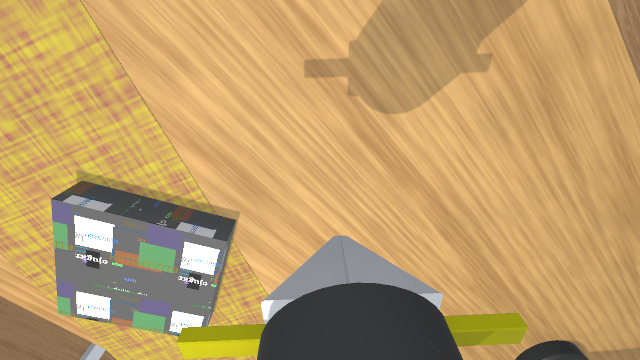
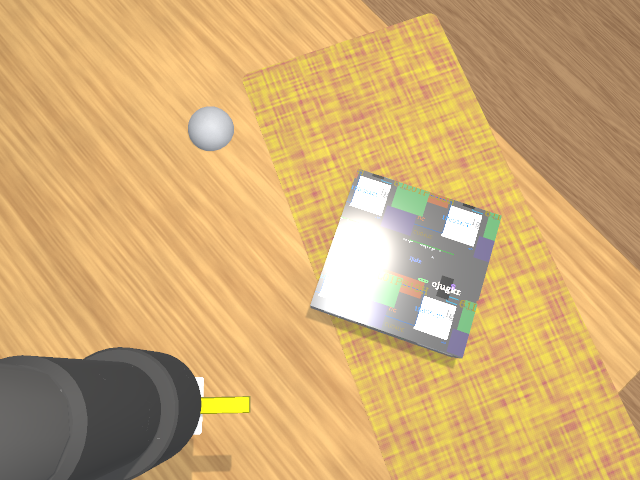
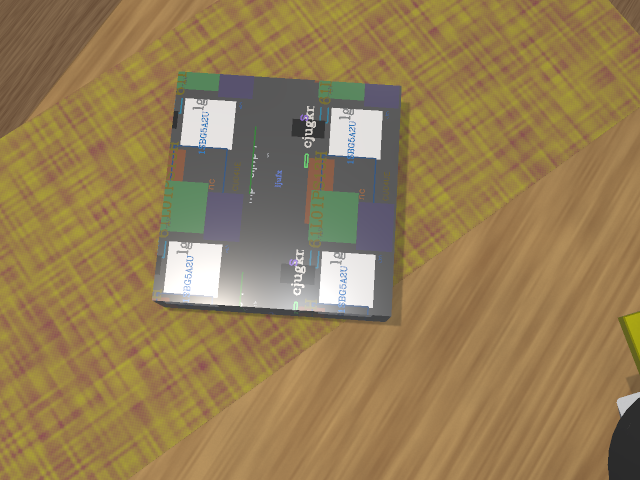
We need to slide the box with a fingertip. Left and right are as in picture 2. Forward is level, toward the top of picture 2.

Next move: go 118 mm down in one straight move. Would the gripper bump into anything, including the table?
No
